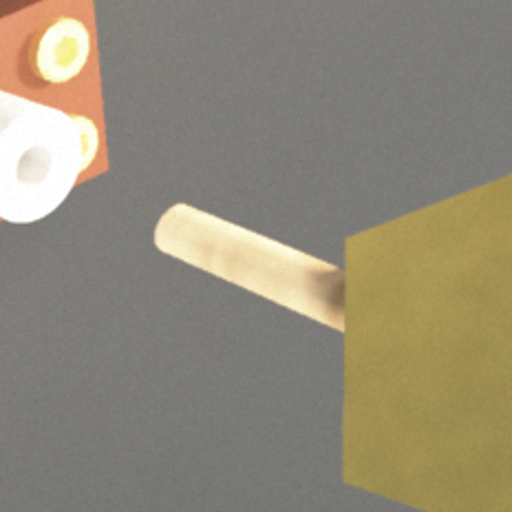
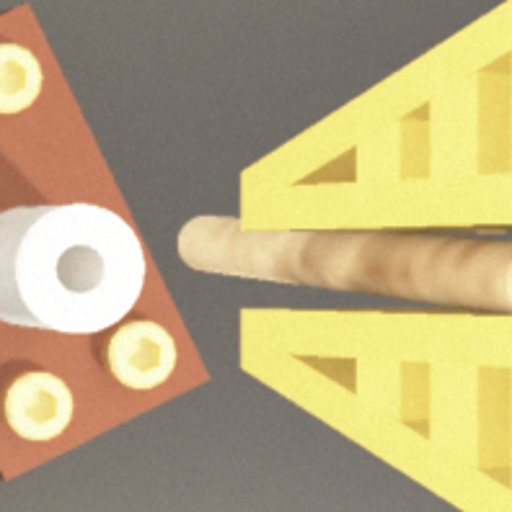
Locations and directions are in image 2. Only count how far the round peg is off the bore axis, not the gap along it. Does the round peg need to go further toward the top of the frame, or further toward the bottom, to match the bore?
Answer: Further toward the bottom

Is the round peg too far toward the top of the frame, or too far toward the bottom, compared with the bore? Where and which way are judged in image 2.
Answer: Too far toward the top

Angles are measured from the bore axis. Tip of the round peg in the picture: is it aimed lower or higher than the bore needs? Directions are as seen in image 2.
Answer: higher

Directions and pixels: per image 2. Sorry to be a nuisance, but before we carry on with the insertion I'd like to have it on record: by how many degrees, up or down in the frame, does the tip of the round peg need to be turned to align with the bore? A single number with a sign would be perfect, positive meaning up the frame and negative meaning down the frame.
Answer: -3°

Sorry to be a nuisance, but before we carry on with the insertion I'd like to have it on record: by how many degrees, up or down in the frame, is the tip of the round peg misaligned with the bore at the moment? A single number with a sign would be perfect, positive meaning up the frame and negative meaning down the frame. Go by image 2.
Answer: +3°
